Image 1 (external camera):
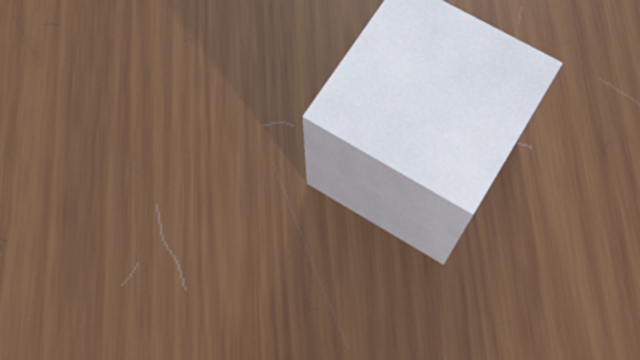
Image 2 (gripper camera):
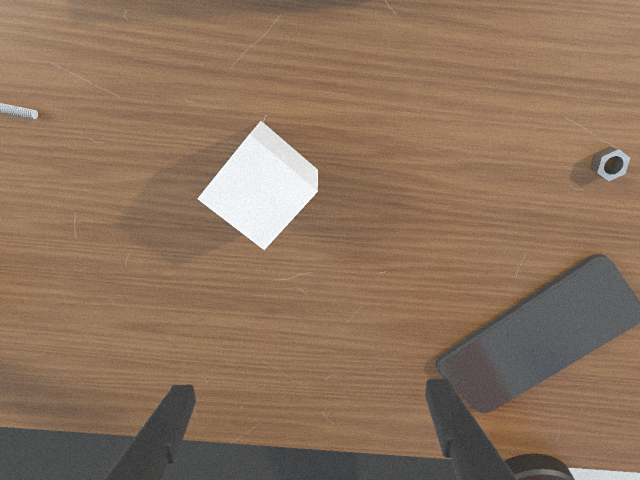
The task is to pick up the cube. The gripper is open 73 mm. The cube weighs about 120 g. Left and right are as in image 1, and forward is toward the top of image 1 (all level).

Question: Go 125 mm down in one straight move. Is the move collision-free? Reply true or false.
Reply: true
